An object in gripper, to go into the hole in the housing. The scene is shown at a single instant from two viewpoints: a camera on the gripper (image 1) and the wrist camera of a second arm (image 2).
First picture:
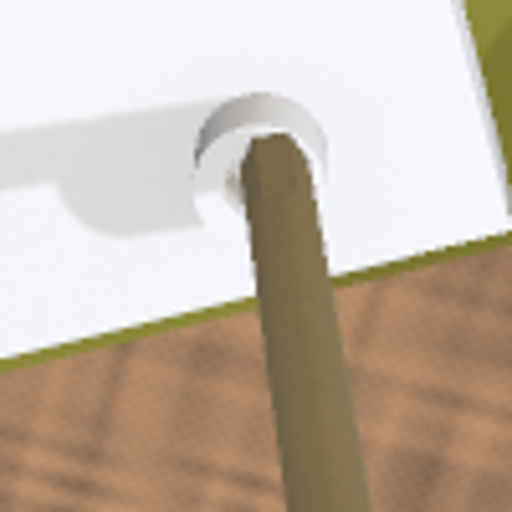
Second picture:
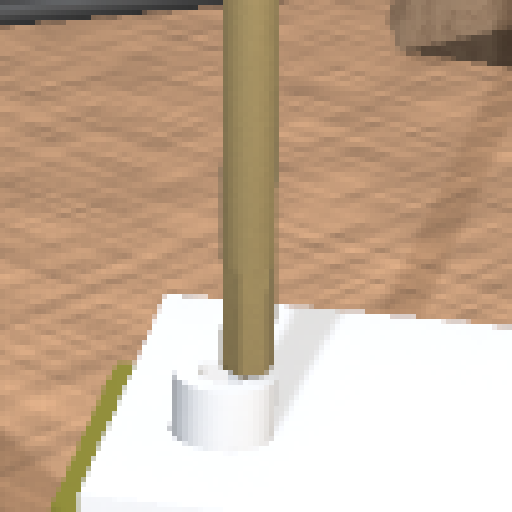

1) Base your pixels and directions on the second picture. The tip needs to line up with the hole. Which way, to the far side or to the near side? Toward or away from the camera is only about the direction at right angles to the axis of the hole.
Far side

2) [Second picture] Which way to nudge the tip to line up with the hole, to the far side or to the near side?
Far side

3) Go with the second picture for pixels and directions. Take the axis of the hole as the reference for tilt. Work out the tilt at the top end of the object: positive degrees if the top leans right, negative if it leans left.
-2.0°

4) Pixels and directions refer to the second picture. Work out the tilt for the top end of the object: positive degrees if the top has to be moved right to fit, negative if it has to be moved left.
+2.0°

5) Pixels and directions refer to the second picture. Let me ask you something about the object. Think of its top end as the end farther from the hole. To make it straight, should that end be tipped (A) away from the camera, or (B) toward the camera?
A

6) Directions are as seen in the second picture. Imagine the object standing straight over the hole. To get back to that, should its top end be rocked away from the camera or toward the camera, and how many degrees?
Away from the camera, 4.7 degrees.

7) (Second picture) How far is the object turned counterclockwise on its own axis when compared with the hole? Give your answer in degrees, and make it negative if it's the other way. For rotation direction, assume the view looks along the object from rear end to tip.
-10.4

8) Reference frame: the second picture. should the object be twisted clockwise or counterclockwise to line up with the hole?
counterclockwise

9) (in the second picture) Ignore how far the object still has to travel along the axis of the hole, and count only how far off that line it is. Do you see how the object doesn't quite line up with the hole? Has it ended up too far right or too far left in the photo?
It's ended up too far right.

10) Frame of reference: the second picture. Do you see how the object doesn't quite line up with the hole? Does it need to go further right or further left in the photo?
It needs to go further left.

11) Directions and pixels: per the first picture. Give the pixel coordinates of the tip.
(273, 160)

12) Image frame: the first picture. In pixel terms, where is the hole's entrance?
(259, 188)

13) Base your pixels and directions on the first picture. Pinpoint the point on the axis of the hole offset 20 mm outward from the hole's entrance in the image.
(249, 322)

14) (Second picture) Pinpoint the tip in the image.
(248, 367)

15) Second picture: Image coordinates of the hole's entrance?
(224, 371)

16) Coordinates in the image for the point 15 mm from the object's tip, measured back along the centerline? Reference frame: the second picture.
(249, 205)

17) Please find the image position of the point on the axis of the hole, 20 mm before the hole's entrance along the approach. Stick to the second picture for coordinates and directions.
(234, 149)

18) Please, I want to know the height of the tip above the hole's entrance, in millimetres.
1.3

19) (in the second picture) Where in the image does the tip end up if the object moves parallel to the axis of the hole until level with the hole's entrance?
(247, 382)

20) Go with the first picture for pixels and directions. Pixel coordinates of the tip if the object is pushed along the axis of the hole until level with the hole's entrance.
(274, 152)
